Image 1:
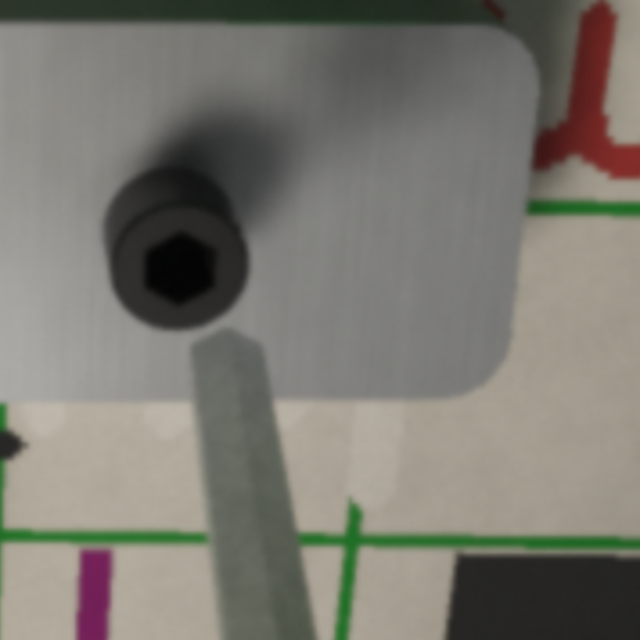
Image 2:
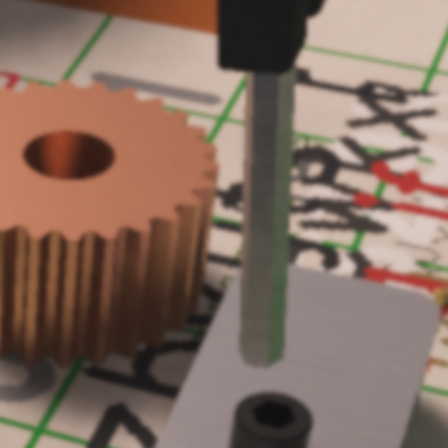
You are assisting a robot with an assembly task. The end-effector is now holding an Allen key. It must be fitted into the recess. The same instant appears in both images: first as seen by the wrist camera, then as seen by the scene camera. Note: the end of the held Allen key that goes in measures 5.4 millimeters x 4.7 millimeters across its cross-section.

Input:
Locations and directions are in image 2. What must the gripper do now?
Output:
Swing the Allen key's tail end 7 deg right and 3 deg toward the camera, pivoting on its tip. Shift the Allen key 3 mm right and 2 mm away from the camera. Then guide it straight in.
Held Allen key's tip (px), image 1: [225, 359]
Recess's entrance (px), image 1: [180, 268]
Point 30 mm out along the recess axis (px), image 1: [238, 472]
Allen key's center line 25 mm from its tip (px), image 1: [262, 602]
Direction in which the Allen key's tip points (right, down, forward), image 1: [0.00, -0.49, 0.87]
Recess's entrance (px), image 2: [274, 414]
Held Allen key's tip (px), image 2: [261, 357]
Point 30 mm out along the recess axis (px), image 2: [311, 209]
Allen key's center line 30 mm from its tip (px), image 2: [268, 127]
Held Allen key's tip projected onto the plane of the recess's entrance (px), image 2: [250, 419]
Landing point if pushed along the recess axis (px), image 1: [207, 301]
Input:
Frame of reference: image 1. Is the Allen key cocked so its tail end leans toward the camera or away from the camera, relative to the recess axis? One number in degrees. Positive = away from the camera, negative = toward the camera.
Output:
6
